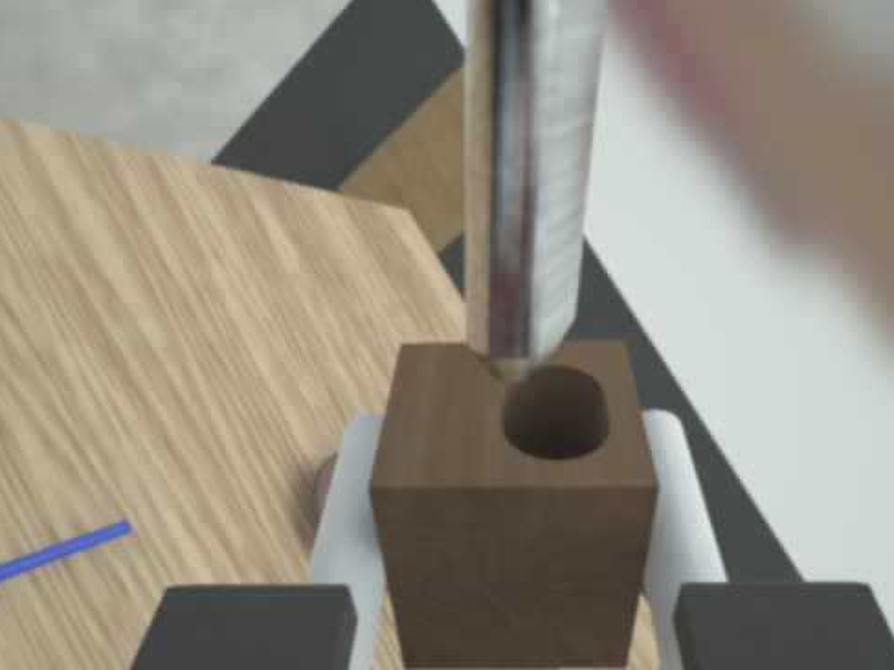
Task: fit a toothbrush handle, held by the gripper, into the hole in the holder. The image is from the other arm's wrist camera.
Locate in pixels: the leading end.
(519, 362)
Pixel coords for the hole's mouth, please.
(554, 408)
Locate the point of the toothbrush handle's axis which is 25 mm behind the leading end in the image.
(535, 76)
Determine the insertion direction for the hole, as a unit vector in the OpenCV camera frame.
[0.02, 0.78, 0.62]
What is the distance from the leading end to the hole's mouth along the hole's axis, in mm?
14.3 mm
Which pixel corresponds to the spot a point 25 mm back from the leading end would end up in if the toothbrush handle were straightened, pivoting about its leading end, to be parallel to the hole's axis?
(519, 81)
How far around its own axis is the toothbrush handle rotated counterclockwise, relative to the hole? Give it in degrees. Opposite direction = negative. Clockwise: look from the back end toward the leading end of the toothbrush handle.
-27
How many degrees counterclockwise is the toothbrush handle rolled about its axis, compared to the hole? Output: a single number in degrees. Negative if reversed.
-27
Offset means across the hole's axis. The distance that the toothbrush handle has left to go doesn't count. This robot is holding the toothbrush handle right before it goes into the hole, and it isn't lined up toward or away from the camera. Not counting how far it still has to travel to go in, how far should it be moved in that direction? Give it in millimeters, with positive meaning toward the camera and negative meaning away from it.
-10.8 mm
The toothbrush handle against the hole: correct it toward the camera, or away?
away
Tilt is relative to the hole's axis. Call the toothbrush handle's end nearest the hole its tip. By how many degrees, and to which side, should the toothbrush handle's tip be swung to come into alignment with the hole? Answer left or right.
3 degrees, right
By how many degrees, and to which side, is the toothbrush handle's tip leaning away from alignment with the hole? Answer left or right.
3 degrees, left
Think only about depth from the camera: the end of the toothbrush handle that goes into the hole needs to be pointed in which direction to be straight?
Away from the camera
